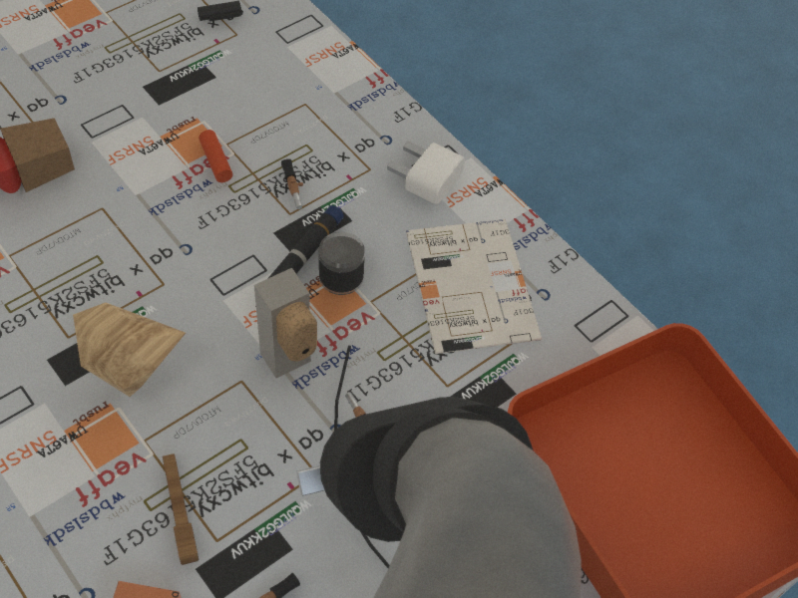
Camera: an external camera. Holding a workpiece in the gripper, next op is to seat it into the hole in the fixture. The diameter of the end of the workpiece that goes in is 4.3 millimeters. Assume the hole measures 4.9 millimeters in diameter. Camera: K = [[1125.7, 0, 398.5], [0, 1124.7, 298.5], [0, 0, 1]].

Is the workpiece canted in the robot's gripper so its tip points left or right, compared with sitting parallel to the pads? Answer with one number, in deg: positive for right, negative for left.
-12
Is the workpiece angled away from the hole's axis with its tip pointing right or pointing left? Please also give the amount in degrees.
2 deg right
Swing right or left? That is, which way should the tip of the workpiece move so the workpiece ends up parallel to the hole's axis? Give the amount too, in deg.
2 deg left
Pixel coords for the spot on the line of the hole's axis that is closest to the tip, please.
(325, 380)
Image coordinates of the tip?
(348, 394)
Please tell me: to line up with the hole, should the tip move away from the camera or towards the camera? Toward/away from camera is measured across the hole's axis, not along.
Towards
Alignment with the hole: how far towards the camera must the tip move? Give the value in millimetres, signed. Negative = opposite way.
33
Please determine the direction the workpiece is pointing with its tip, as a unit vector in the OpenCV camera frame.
[-0.48, -0.70, 0.54]
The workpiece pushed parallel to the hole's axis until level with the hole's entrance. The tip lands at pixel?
(328, 366)
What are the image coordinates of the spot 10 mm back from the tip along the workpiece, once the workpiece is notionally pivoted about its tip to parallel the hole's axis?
(356, 407)
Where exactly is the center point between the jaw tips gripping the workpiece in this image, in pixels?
(371, 436)
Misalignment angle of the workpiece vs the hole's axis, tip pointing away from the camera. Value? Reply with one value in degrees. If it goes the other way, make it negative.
5
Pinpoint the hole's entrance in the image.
(305, 351)
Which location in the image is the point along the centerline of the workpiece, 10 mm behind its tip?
(355, 406)
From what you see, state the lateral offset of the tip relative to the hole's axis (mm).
34
